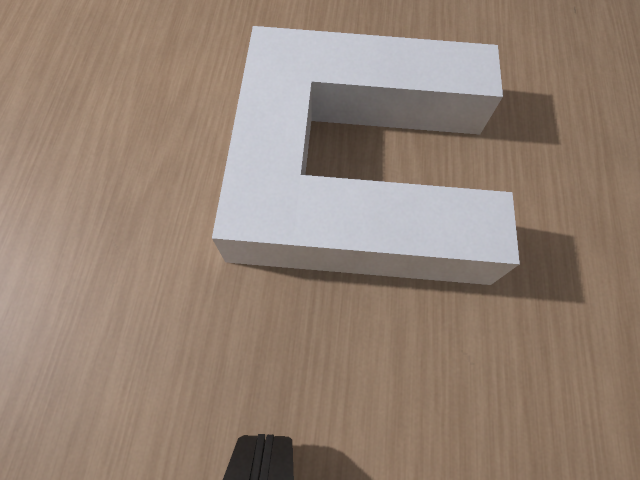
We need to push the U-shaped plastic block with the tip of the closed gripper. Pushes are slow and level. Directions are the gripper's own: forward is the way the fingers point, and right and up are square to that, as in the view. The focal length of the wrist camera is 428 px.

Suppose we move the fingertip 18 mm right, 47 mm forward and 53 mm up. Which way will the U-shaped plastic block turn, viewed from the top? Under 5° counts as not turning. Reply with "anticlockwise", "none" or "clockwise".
none

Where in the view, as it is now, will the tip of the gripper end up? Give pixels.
(344, 181)
